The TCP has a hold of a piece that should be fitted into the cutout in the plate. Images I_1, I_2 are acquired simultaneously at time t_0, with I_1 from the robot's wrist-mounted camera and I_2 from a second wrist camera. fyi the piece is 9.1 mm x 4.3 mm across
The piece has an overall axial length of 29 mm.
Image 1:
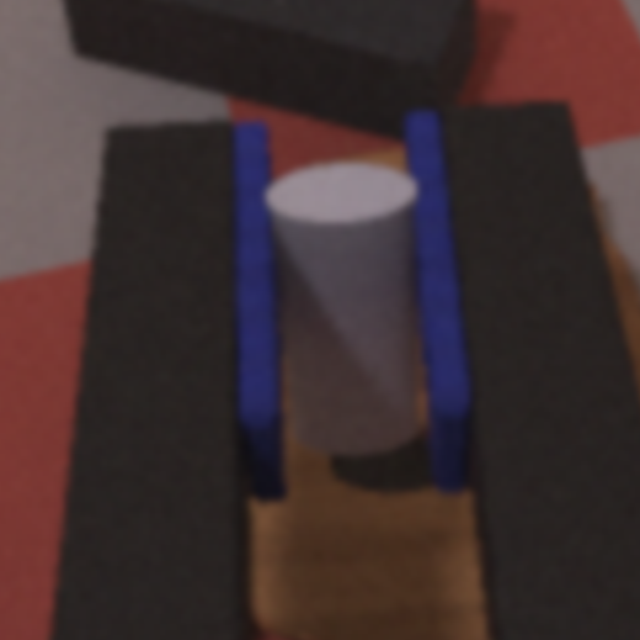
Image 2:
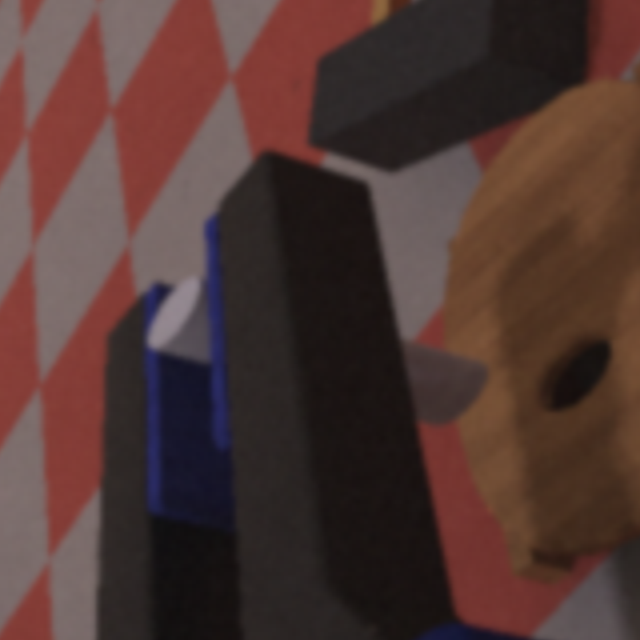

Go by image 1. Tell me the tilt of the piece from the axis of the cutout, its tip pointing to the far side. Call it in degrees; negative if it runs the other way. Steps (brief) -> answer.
Tip at [355, 427]
20 mm back along its center line: [346, 271]
If it were straight, that would be at [345, 271]
The difference has a component of 0.2 px to the near side
At about 13.23 px/mm, that's 0.2 / 13.23 = 0.0 mm
Its rear end leans asin(0.0 / 20) = 0° that way
Answer: 0

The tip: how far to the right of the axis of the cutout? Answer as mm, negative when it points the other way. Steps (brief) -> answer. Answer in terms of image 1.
Tip at [355, 427], cutout at [397, 457]
Gap along the axis ≈ 11.4 mm
Pushed straight in, it lands at [360, 503]
Its miss has a component of 38.4 px left
Scale that way ≈ 13.16 px/mm
Offset = 38.4 / 13.16 = 2.9 mm
Answer: -2.9

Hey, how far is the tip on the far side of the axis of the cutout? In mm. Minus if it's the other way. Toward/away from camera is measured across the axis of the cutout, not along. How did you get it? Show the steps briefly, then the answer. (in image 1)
Image 1: tip at [355, 427], cutout at [397, 457]
Image 2: tip at [457, 394], cutout at [571, 372]
Let g be the gap along the axis, d the offset away from image 1's camera, and s the offset to the right in image 1
s ≈ -2.9 mm
In image 1 it looks 2.1 mm out along the axis: 0.47 g + 0.88 d + 0.02 s = 2.1
In image 2 it looks 8.9 mm out along the axis: 0.79 g + 0.39 d - 0.48 s = 8.9
Solving: g = 11.3 mm, d = -3.6 mm
Answer: -3.6

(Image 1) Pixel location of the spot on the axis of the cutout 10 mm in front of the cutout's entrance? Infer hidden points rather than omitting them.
[394, 390]

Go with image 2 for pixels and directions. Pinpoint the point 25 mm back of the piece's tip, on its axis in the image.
[212, 324]

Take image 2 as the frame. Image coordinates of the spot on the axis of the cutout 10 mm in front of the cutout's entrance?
[483, 346]

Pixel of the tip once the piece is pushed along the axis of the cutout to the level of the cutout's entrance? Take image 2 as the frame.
[559, 423]

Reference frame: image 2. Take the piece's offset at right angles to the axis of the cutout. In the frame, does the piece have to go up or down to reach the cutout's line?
It has to go up in the frame.

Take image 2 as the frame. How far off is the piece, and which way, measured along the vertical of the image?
4.7 mm toward the bottom
